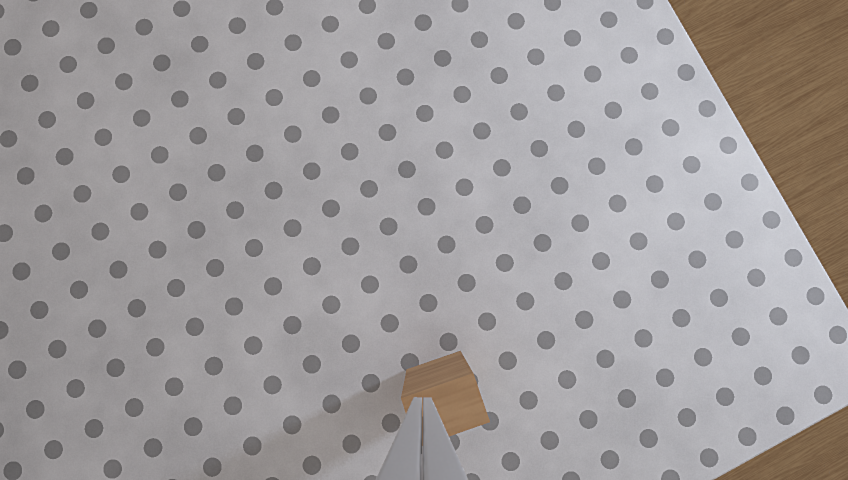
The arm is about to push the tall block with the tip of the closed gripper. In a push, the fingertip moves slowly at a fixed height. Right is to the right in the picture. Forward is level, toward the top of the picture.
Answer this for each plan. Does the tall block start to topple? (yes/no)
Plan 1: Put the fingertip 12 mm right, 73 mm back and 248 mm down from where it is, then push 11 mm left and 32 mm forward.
no
